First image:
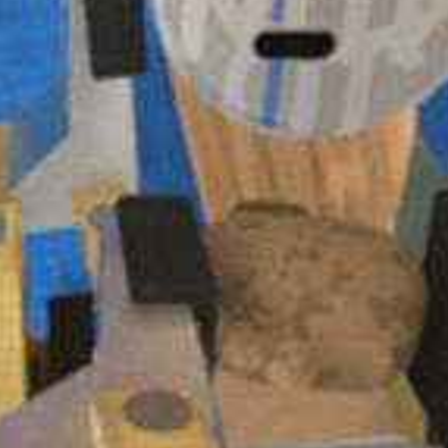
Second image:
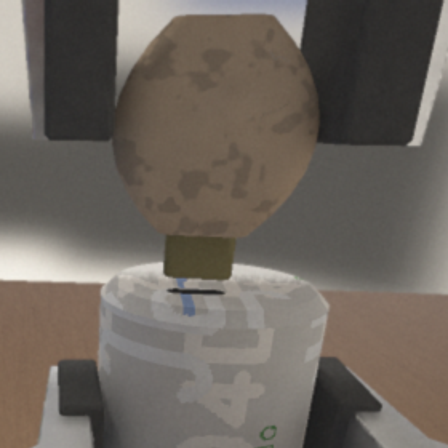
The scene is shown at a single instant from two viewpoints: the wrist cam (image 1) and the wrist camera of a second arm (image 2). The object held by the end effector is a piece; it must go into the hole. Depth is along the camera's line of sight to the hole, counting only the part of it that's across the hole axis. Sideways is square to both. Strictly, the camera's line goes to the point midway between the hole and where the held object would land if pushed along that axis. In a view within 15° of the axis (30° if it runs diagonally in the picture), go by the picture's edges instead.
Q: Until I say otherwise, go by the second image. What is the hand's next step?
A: Roll the piece 4° counterclockwise, as seen from its back end. Shift the piece 16.9 mm away from the camera. Then guide it straight in.
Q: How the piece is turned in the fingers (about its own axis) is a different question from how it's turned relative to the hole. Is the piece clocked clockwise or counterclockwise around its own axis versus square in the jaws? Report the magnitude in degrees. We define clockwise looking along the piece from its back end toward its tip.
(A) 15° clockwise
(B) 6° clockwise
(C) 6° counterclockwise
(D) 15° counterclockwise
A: B
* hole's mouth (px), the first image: (294, 44)
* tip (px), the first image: (269, 212)
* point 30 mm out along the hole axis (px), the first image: (372, 165)
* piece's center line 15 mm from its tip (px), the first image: (299, 287)
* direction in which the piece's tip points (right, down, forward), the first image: [-0.03, -0.48, 0.87]
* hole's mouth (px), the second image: (195, 291)
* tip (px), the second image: (196, 276)
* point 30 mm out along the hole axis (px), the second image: (217, 74)
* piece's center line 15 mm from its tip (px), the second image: (209, 148)
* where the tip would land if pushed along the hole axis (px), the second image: (191, 324)
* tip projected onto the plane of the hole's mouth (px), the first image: (258, 187)
